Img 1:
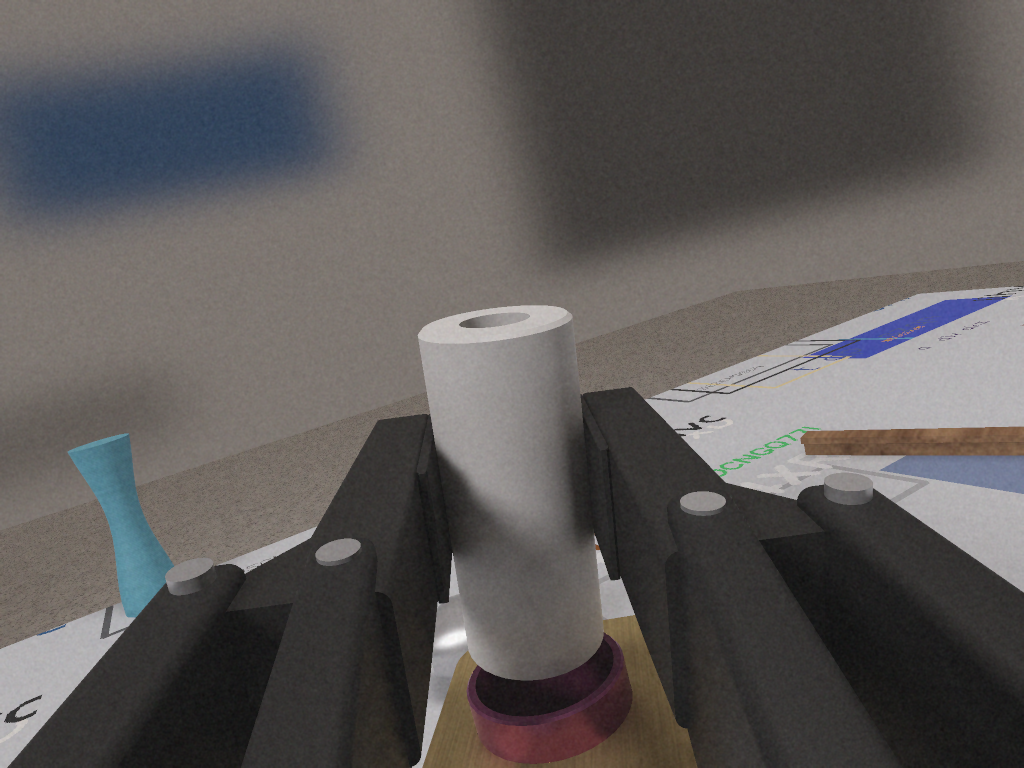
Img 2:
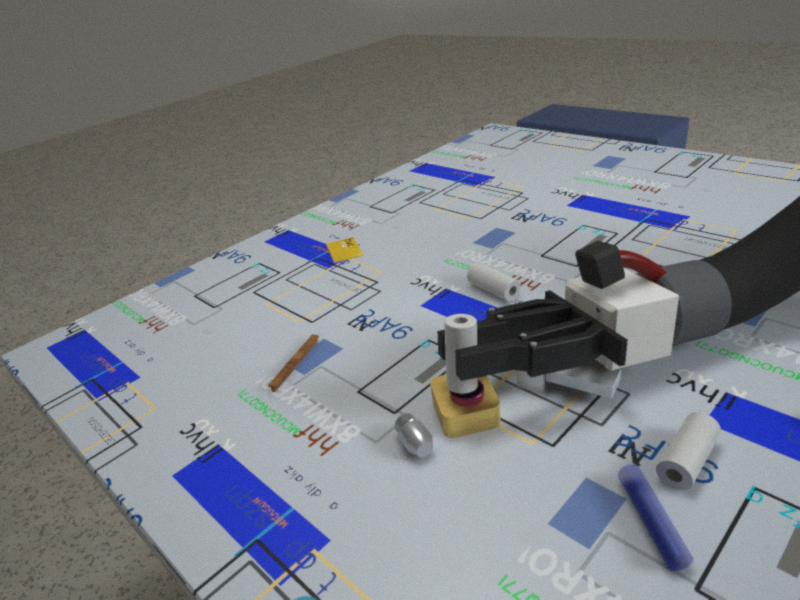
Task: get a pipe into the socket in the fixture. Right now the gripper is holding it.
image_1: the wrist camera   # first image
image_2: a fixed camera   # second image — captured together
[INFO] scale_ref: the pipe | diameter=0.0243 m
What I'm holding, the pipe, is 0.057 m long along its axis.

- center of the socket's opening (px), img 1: [543, 668]
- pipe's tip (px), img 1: [535, 633]
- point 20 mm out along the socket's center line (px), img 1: [516, 563]
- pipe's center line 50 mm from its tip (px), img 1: [499, 362]
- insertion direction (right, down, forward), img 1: [0.24, 0.96, 0.17]
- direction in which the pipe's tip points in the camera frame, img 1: [0.12, 0.96, 0.27]
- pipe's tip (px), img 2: [462, 385]
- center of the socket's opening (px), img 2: [466, 387]
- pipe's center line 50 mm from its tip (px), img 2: [460, 328]
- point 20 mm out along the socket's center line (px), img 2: [465, 368]
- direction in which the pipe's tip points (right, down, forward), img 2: [0.06, 0.91, 0.40]
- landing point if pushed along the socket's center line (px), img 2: [462, 389]
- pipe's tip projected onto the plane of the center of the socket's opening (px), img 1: [541, 656]

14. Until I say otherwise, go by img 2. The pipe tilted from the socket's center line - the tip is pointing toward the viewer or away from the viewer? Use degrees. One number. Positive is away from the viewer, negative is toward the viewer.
-8.6

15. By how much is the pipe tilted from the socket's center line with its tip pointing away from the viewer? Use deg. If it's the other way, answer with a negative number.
-8.6

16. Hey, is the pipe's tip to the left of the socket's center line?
yes

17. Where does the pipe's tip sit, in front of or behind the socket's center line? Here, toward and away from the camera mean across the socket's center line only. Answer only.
in front

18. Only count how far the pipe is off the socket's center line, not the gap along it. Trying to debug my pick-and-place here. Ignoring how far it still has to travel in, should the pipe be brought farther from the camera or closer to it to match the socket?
Farther

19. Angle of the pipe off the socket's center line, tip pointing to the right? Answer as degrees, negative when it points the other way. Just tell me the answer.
-3.1

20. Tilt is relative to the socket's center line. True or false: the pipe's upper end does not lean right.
false
